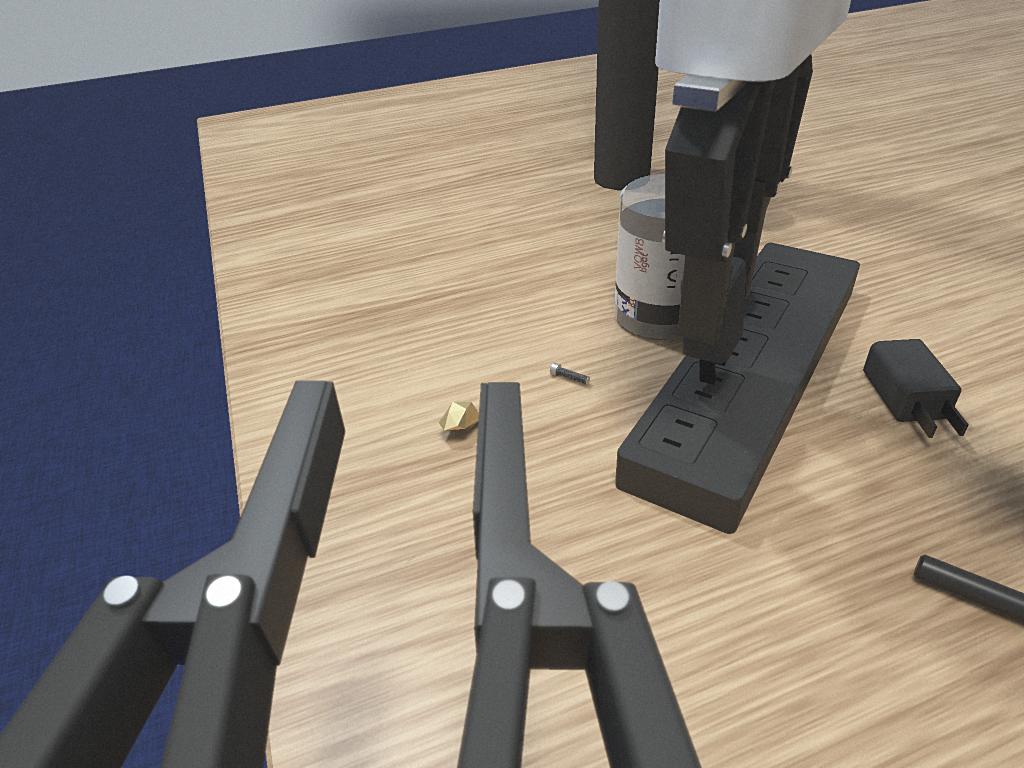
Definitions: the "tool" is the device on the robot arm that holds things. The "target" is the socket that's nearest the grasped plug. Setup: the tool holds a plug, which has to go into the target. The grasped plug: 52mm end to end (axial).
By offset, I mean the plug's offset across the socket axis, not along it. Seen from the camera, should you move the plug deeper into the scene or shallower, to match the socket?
Shallower
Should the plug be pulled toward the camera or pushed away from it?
pulled
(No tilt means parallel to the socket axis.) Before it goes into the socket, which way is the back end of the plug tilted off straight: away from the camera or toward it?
The back end is tilted 4.8° toward the camera.
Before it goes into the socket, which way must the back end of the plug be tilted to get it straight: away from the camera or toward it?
The back end must be tilted 4.8° away from the camera.
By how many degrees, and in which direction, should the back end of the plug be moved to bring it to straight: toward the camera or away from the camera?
4.8°, away from the camera
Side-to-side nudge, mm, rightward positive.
-1 mm
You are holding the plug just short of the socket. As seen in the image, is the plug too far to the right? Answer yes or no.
Yes
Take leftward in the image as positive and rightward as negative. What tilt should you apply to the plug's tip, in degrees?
6.5°
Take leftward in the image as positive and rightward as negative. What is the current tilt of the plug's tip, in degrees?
-6.5°
